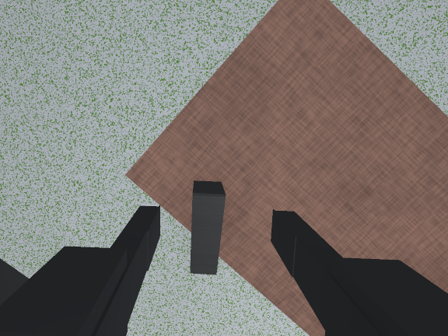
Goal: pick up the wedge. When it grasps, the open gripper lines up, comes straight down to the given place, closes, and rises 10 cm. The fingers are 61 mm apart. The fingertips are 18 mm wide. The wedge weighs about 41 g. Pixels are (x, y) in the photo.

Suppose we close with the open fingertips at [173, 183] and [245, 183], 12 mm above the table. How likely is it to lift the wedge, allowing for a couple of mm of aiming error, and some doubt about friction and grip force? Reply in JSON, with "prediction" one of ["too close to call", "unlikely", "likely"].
{"prediction": "likely"}
